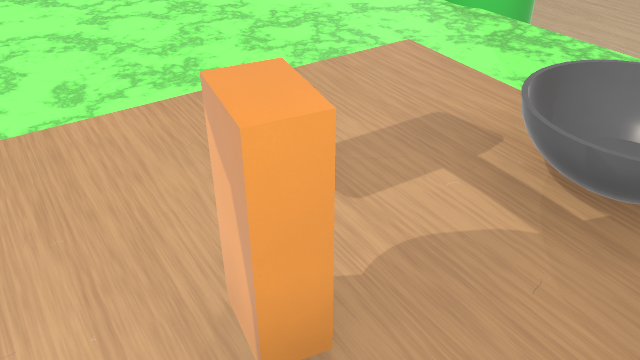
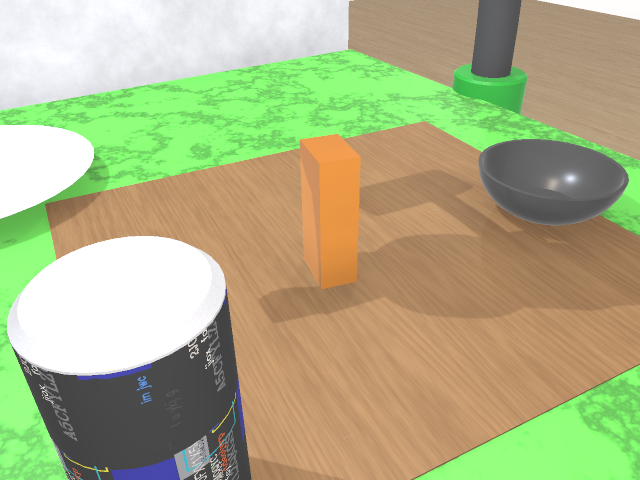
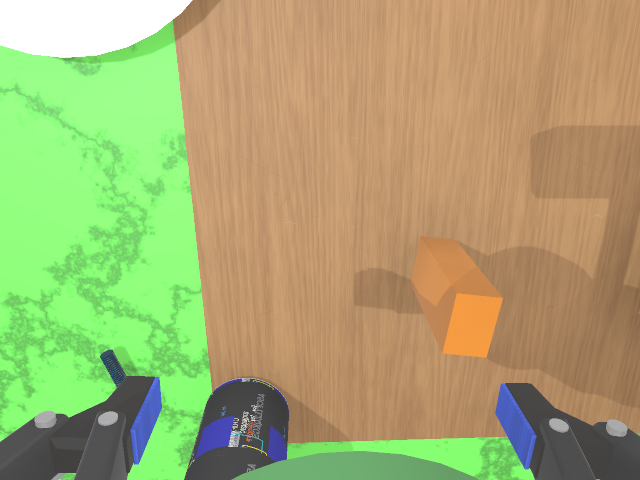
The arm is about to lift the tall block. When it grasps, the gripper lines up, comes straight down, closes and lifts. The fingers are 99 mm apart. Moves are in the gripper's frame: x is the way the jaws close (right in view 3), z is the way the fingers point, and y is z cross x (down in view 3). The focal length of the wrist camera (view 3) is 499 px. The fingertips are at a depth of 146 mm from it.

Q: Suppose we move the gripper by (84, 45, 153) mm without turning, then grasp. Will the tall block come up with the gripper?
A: Yes
